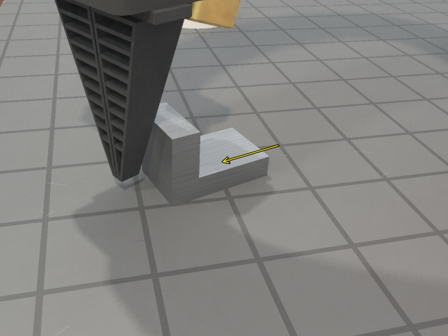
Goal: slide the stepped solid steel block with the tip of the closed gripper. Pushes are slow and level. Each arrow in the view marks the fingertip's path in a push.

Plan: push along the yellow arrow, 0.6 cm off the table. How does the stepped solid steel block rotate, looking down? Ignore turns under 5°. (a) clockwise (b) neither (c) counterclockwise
b
